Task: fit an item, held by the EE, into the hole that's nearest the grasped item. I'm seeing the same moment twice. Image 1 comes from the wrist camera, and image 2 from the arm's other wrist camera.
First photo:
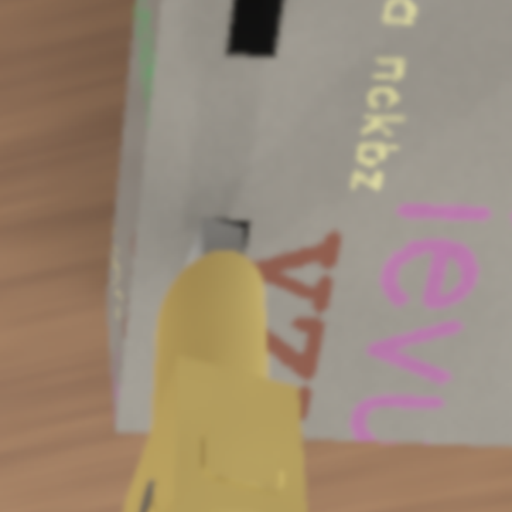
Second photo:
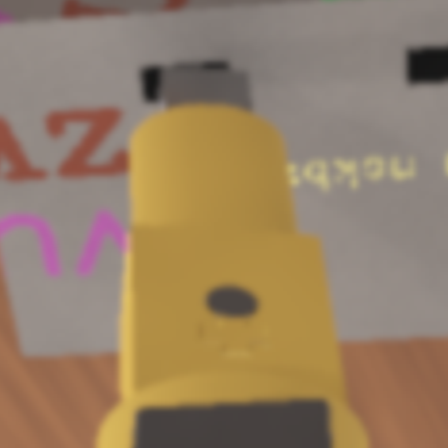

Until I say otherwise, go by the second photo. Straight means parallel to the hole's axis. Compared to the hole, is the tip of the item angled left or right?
Left.
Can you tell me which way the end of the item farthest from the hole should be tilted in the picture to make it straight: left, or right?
Left
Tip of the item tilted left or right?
Left
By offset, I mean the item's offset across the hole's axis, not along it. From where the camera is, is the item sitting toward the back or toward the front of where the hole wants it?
front
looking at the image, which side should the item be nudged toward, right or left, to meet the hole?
left
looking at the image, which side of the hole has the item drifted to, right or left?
right
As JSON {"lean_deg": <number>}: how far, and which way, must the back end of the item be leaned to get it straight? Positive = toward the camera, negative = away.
{"lean_deg": -5.8}
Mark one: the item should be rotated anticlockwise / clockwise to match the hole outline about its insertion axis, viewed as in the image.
anticlockwise
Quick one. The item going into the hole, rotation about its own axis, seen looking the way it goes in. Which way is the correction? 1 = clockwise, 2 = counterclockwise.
2
